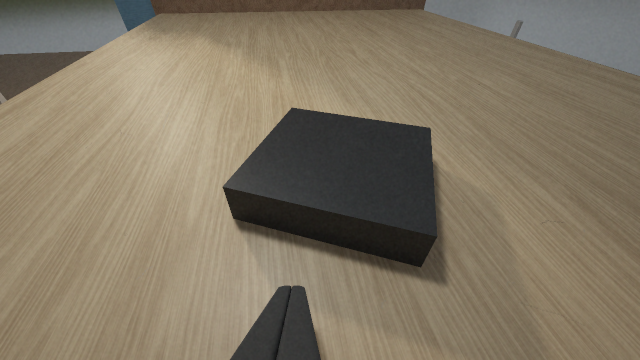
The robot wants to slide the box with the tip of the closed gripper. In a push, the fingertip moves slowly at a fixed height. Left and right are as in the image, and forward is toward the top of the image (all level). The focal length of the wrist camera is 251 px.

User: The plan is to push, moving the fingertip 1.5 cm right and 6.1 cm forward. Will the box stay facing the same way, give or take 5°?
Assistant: Yes.

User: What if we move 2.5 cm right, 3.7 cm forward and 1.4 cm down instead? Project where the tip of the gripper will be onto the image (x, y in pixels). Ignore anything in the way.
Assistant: (344, 235)
